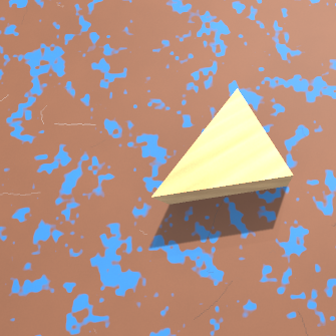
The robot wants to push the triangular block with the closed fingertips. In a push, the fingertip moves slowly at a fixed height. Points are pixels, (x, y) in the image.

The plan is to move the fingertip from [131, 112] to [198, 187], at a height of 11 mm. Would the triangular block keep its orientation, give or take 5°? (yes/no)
no
